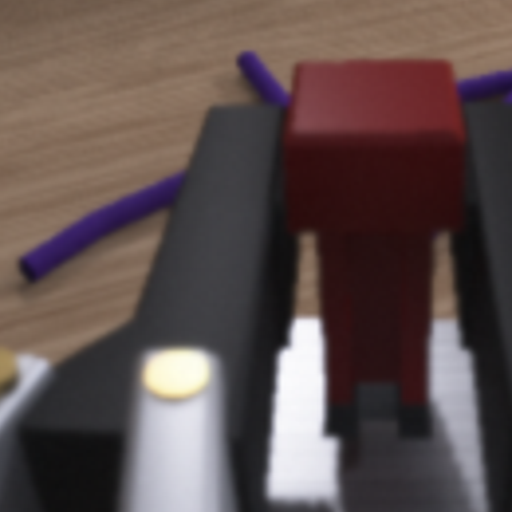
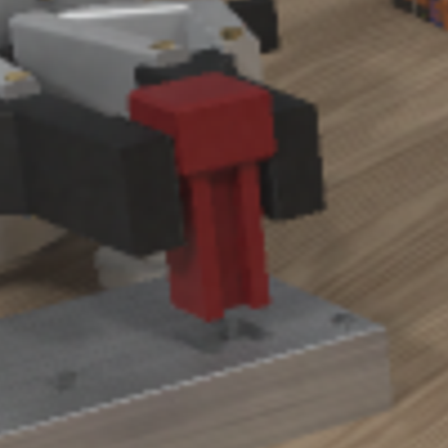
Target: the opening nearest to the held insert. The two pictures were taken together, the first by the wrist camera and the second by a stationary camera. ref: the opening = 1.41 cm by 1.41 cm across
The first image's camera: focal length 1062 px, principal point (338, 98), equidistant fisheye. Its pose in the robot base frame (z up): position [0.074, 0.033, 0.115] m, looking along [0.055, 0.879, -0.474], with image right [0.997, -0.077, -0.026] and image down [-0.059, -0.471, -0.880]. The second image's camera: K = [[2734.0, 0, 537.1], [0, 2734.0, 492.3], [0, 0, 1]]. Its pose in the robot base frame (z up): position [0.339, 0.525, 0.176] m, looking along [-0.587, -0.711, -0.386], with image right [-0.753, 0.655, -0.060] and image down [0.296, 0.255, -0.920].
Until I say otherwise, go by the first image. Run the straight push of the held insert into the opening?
Yes. It's lined up and straight, so guide it straight in.
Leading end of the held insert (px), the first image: (376, 369)
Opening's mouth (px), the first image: (377, 400)
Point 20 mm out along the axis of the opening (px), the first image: (376, 281)
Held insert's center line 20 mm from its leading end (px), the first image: (375, 243)
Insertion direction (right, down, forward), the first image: [0.03, 0.88, 0.47]
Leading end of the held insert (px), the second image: (221, 306)
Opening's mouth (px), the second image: (224, 335)
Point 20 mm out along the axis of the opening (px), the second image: (212, 229)
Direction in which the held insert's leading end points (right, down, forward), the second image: [0.06, 0.92, 0.39]
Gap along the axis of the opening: 5.6 mm
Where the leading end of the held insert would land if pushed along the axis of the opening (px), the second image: (224, 335)
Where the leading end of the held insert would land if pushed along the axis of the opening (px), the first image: (376, 400)
